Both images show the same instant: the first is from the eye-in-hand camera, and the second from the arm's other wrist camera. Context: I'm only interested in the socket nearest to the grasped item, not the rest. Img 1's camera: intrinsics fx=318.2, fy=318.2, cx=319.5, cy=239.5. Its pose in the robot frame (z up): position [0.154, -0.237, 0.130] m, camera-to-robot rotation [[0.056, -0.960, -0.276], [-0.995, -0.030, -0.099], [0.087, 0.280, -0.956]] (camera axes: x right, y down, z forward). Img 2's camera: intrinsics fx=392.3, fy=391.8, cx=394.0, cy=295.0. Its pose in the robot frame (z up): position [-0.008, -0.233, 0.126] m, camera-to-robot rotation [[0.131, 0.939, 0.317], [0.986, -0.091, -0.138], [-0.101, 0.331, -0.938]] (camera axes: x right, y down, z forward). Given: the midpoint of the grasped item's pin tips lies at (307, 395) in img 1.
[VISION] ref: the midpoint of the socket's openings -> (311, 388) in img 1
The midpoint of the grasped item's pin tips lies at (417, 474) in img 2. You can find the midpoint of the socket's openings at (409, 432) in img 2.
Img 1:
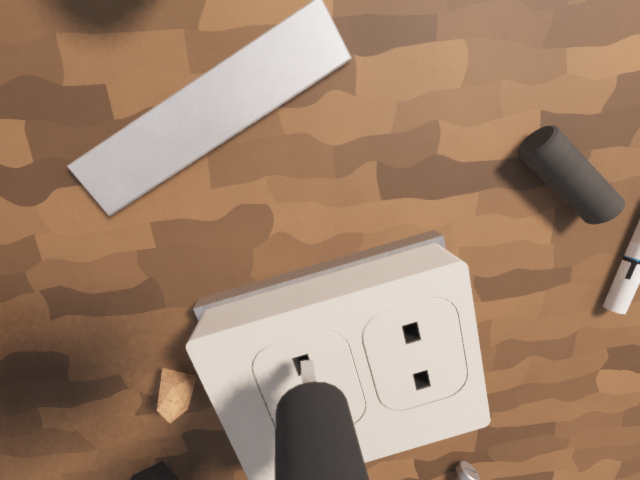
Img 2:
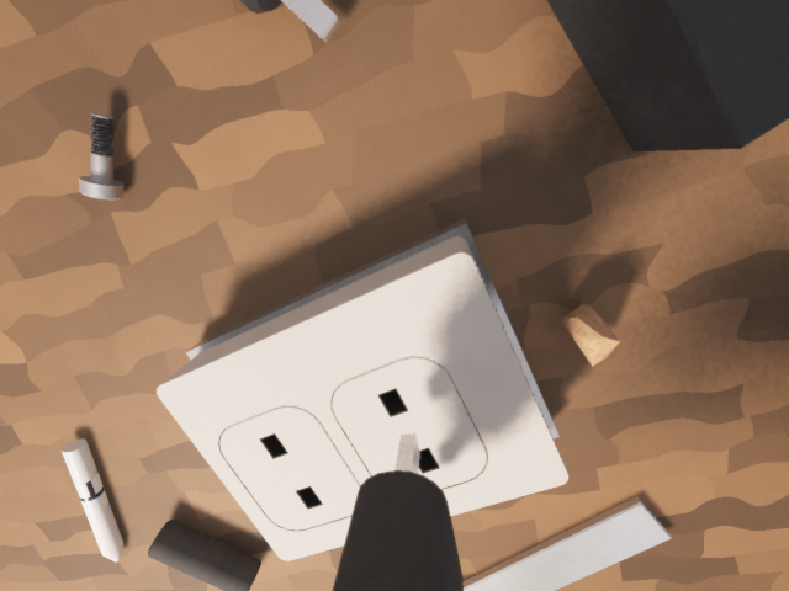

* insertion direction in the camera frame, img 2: [0.10, -0.33, 0.94]
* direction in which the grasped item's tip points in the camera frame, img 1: [-0.12, -0.25, 0.96]
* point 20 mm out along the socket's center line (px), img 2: (404, 486)
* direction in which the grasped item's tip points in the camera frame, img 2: [0.13, -0.36, 0.92]
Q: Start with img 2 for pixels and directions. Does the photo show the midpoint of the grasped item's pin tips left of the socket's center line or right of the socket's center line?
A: right
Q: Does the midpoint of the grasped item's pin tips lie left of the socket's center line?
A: no
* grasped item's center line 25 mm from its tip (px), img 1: (315, 463)
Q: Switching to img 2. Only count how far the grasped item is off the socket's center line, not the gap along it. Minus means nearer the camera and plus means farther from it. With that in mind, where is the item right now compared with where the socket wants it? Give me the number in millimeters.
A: +5.4 mm
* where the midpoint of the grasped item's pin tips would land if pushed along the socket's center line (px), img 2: (419, 448)
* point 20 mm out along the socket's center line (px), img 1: (314, 434)
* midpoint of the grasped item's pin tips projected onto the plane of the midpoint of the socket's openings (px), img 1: (306, 375)
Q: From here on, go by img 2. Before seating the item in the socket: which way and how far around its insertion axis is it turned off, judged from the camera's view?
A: clockwise 15°
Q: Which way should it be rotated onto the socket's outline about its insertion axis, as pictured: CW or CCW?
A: CCW
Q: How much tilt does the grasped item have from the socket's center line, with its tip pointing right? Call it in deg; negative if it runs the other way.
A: +1
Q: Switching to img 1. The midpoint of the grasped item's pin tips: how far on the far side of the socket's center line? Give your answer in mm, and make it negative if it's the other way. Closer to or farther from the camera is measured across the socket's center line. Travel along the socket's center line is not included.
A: -6.1
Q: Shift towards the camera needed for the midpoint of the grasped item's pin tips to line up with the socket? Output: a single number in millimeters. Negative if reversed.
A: -6.1
